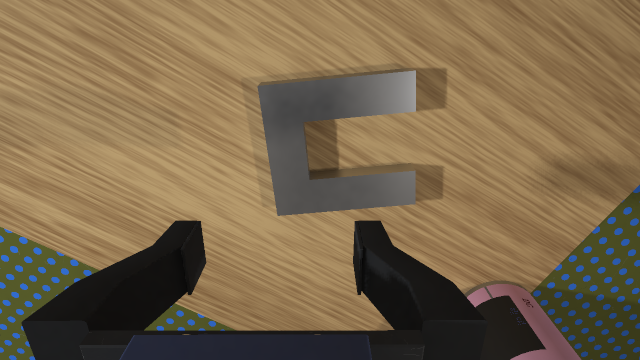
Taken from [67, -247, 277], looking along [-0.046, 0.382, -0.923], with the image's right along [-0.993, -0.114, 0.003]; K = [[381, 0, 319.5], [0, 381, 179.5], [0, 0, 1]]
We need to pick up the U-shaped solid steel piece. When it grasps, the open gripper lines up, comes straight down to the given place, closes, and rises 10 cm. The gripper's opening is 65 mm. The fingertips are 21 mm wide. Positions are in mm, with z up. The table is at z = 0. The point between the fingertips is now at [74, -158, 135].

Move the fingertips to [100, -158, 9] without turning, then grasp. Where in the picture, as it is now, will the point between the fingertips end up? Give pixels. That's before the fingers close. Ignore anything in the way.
[259, 146]

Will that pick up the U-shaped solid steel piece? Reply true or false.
false

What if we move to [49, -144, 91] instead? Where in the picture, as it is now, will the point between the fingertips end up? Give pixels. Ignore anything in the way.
[329, 225]

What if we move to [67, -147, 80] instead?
[297, 207]
